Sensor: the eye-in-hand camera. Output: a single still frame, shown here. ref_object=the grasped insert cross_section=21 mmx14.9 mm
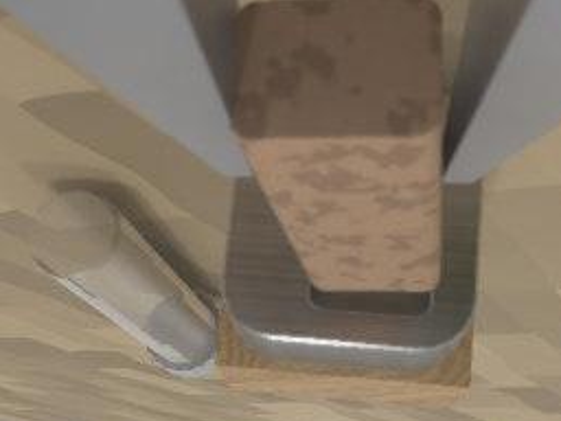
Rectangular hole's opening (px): (372, 270)
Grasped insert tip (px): (375, 246)
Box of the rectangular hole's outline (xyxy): [308, 224, 435, 317]
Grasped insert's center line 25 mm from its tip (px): (363, 193)
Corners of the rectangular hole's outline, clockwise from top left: (316, 224), (435, 234), (429, 317), (308, 306)
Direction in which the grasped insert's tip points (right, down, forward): [0.13, 0.22, 0.97]
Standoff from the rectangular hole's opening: 13.8 mm
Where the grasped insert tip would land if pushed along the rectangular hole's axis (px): (372, 270)
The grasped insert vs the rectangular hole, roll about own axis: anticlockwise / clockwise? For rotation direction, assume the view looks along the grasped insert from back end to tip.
Anticlockwise
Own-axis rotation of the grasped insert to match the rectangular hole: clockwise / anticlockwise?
Clockwise
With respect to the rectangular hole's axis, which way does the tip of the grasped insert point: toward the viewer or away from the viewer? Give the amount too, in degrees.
2° away
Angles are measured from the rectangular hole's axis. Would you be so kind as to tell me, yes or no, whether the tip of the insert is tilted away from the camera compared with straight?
Yes
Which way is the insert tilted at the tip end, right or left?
Right
